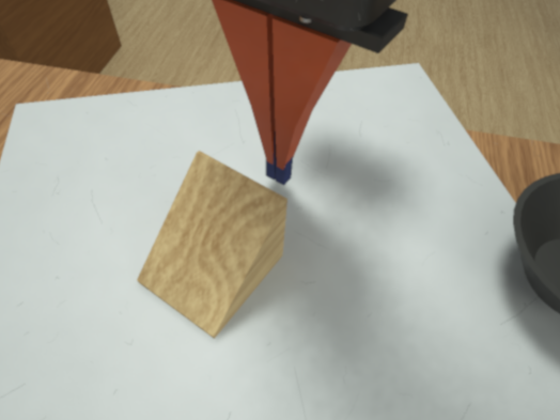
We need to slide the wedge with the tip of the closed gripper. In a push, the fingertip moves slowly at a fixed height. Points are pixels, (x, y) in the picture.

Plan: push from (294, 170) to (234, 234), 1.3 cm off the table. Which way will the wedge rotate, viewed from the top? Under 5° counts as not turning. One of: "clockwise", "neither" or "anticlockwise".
neither
